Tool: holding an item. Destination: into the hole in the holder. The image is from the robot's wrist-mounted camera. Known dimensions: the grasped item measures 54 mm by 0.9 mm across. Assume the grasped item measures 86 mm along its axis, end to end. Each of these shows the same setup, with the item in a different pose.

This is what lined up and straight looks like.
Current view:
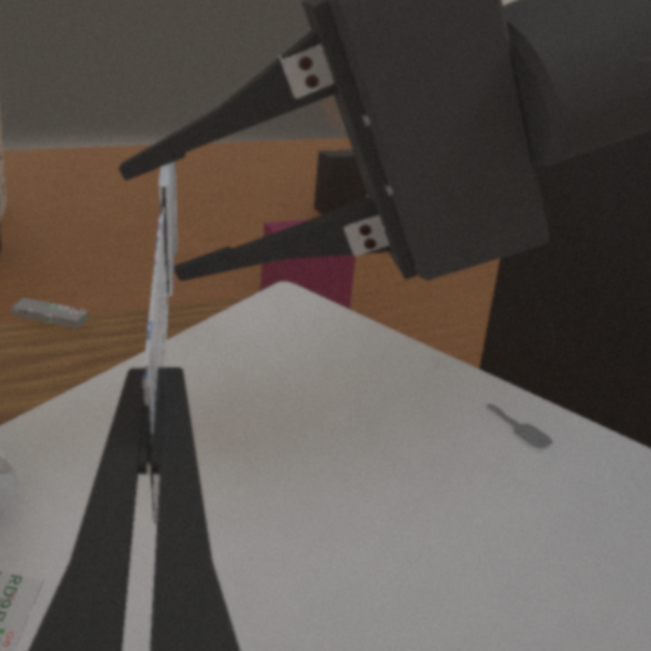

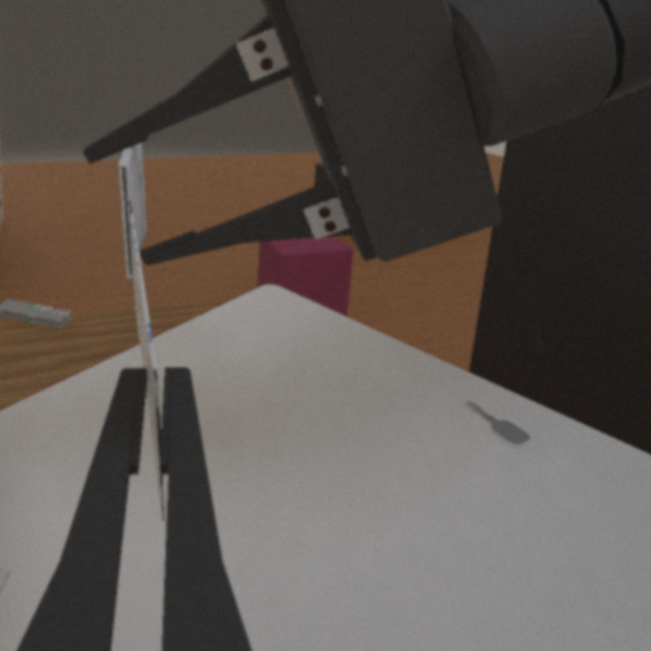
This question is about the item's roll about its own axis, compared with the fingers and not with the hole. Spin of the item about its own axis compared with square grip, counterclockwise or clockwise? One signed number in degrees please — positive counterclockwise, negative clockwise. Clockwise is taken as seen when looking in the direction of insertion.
-0.3
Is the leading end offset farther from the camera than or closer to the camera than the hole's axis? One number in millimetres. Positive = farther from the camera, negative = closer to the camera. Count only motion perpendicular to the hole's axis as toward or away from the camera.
3.7
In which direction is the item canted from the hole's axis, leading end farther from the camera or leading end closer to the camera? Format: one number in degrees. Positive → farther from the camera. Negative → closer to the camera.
-0.7
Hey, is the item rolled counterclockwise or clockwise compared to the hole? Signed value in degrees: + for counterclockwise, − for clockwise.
0.0
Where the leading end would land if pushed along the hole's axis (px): (137, 233)

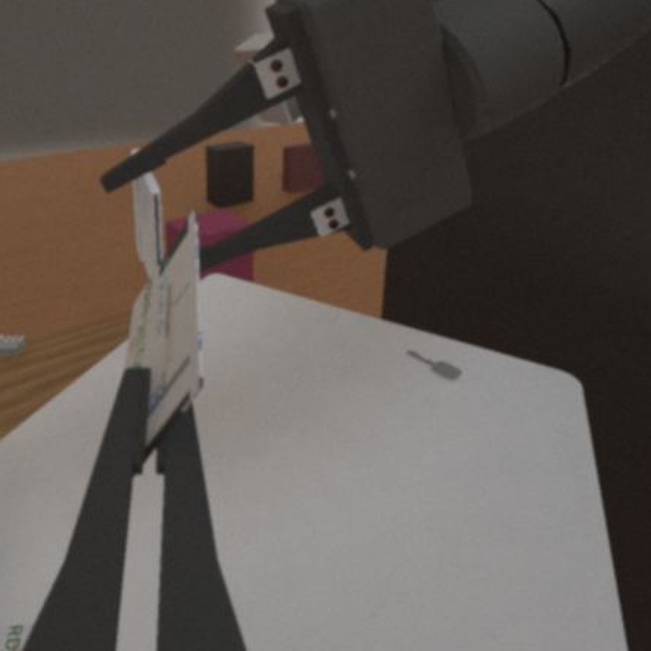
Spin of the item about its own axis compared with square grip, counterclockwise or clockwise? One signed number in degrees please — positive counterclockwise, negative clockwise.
-29.8
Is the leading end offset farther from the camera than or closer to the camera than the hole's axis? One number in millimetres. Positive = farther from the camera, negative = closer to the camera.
-4.2
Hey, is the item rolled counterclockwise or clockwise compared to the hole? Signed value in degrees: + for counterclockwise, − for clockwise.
-29.8
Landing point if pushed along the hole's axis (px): (157, 241)

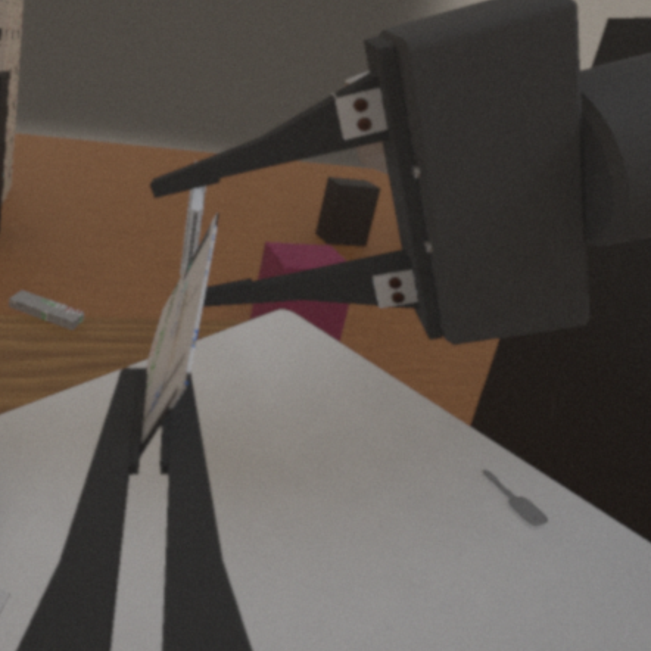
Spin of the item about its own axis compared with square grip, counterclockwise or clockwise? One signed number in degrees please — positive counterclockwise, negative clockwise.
-25.7
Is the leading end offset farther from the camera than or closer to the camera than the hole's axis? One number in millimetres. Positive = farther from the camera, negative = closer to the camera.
-3.6
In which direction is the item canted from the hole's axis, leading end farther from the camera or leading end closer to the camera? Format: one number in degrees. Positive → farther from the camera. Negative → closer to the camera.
0.8
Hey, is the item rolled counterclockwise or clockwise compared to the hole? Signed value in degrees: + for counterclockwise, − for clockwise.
-18.7
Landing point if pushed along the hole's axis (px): (189, 261)

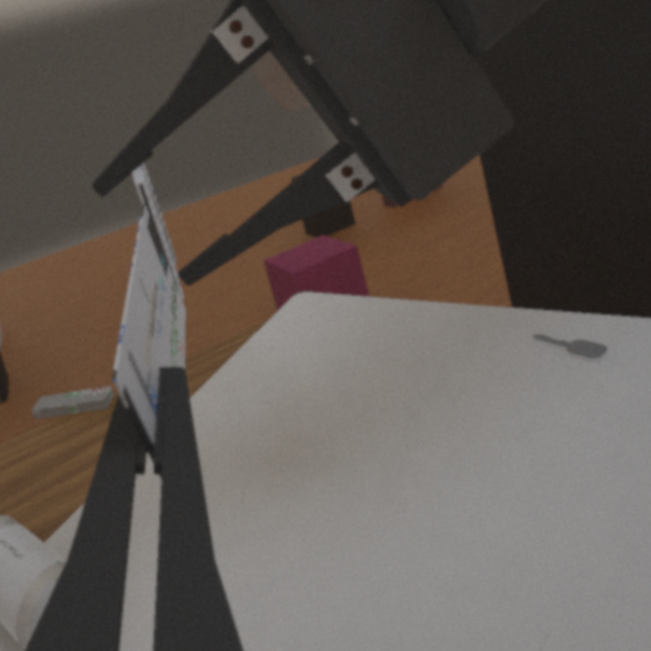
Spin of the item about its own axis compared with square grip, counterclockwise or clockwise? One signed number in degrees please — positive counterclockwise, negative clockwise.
16.1
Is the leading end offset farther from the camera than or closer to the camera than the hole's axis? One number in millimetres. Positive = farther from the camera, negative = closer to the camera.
5.0
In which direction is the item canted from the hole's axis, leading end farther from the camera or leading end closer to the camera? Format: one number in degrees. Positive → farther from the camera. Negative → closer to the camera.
-7.4
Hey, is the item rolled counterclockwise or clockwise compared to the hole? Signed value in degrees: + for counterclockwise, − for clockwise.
1.0
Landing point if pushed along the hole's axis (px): (163, 253)

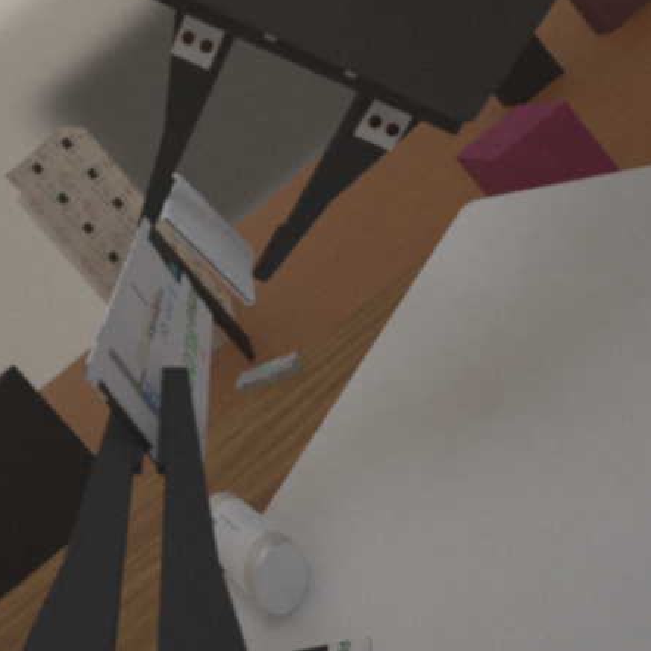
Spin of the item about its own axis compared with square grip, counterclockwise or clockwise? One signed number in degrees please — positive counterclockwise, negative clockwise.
30.4
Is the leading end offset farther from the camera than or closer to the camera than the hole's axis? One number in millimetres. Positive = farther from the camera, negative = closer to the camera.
-1.7
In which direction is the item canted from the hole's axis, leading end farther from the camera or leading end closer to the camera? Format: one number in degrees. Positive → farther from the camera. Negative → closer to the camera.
-0.5
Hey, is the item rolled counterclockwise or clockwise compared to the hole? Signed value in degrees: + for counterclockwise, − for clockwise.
-12.3
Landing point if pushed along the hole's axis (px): (180, 254)

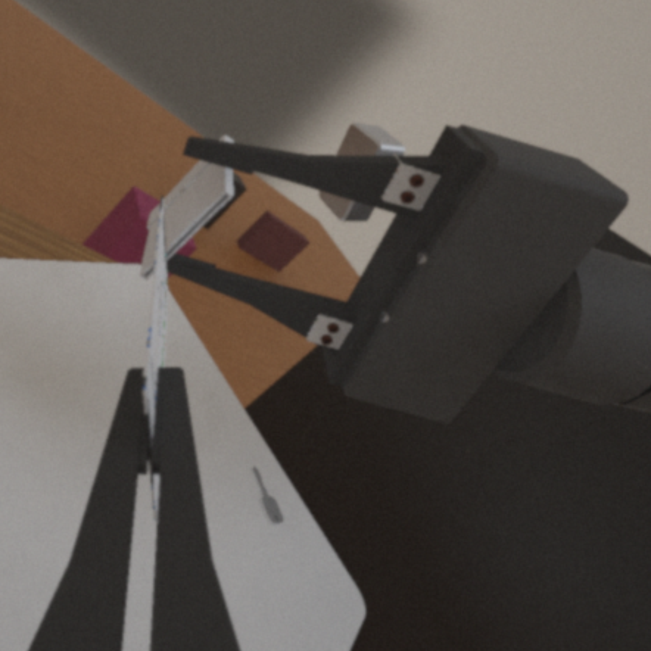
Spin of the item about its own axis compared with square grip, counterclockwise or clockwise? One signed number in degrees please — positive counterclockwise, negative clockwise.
0.1
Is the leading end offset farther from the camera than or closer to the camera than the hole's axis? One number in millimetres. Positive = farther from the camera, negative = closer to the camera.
6.9
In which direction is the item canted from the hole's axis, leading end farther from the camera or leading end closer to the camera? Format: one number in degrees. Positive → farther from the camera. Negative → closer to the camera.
1.4
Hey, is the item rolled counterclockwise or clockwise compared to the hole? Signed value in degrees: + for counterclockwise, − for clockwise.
39.5
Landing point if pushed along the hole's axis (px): (165, 249)

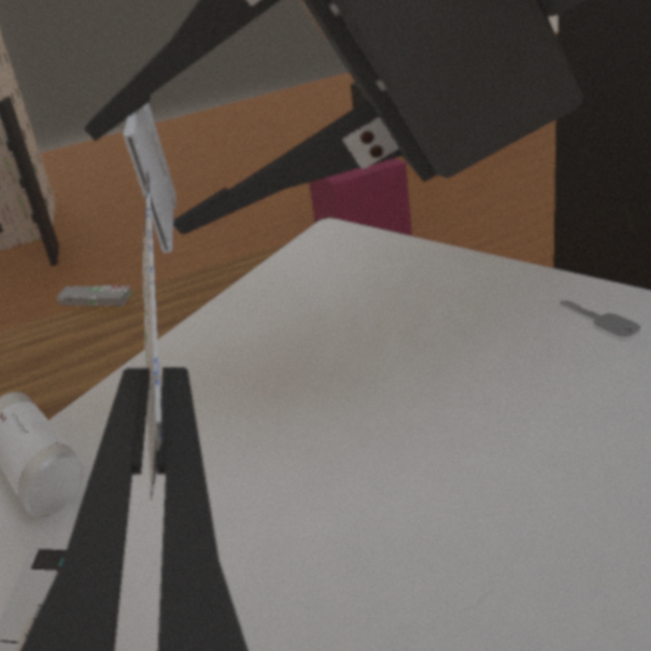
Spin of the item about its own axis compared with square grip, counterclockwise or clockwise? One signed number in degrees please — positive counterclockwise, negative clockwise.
-5.6
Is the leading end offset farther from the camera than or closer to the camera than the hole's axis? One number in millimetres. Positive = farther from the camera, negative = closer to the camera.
6.0
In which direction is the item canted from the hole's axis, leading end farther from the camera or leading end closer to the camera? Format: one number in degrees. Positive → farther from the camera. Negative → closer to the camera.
-15.5
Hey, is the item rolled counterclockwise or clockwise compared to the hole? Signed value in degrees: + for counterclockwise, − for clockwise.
-18.0
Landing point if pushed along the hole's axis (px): (146, 209)
